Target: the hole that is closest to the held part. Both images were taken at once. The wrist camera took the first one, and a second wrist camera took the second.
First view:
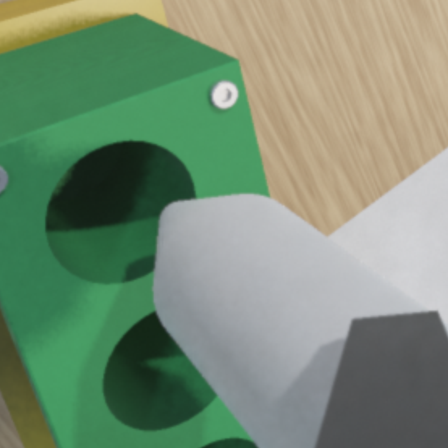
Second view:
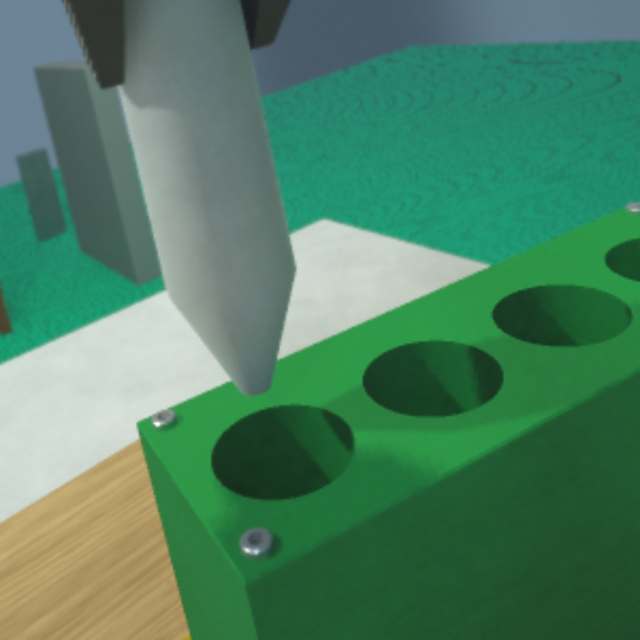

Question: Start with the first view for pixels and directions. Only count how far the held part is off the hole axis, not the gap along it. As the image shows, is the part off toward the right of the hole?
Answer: Yes

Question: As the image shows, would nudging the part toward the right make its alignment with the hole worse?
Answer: Yes

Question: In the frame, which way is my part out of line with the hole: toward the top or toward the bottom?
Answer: top
